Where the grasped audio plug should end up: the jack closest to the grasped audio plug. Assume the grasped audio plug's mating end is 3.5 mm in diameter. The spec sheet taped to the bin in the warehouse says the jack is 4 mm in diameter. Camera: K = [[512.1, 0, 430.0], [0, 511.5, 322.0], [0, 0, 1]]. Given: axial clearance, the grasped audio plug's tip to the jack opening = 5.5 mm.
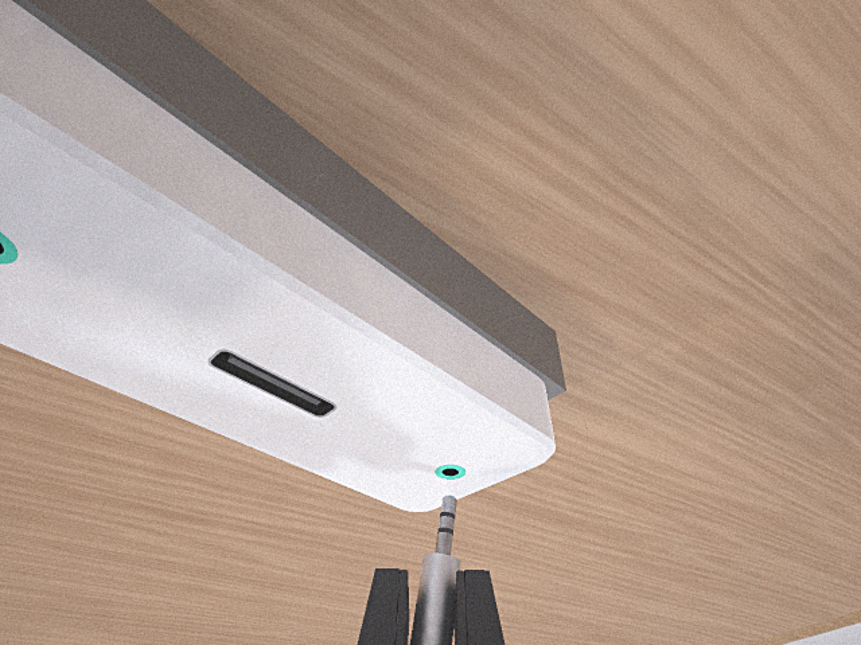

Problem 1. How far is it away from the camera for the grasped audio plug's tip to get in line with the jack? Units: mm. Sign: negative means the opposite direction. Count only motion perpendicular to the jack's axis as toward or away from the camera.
-1.6

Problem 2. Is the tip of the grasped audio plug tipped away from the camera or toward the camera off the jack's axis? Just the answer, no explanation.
Toward

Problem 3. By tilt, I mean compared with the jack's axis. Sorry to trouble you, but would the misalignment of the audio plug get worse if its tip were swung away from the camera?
No

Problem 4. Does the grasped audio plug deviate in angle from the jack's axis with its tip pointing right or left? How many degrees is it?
8 degrees right

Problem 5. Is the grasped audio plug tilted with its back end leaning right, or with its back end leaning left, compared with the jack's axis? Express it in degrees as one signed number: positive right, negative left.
-8

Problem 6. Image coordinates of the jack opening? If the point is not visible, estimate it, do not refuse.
(450, 472)

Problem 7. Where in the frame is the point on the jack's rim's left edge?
(441, 472)

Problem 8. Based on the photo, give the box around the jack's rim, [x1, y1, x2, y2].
[442, 468, 458, 476]

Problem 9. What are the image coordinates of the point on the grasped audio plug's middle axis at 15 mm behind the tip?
(441, 564)

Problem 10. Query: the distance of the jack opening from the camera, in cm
12.8 cm

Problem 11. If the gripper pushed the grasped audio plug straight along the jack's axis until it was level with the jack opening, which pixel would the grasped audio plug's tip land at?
(449, 475)
